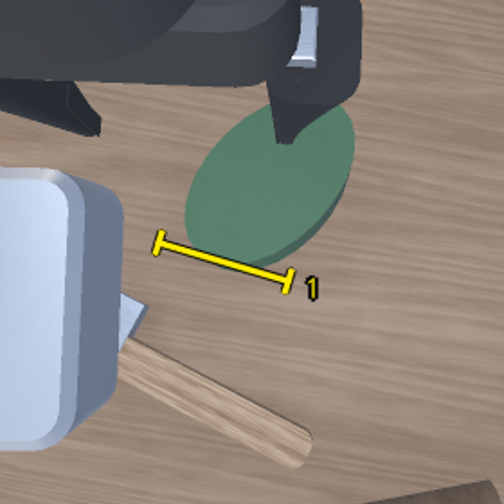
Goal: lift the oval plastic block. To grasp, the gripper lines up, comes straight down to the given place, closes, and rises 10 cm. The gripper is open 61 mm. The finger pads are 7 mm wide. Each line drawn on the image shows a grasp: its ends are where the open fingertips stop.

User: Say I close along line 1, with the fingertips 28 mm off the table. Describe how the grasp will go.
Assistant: A finger catches its edge, and pushes it aside.
